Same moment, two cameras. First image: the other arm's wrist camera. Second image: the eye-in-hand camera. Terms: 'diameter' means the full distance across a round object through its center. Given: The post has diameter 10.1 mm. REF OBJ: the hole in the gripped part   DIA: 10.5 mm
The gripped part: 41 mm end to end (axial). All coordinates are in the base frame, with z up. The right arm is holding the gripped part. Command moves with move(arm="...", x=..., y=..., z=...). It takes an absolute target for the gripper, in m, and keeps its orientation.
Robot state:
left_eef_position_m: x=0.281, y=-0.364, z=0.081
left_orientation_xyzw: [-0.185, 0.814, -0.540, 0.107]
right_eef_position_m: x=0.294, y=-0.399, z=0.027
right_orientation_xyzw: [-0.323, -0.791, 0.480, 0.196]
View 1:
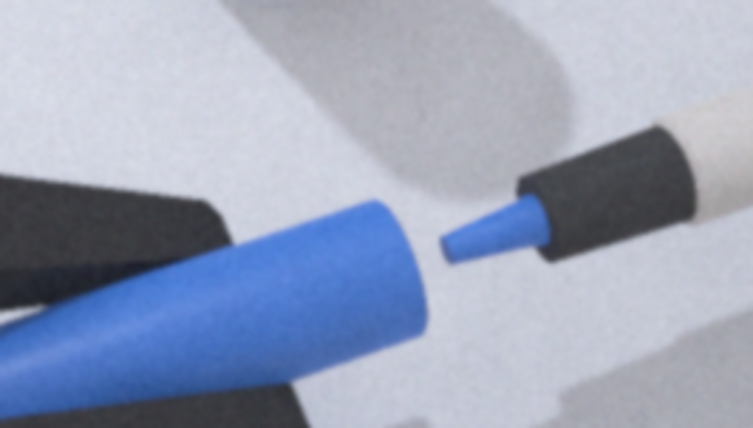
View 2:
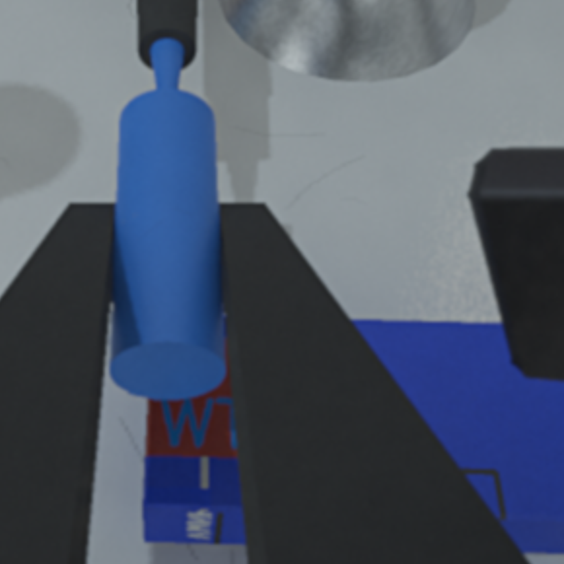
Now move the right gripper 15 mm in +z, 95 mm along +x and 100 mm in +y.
move(arm="right", x=0.389, y=-0.299, z=0.042)
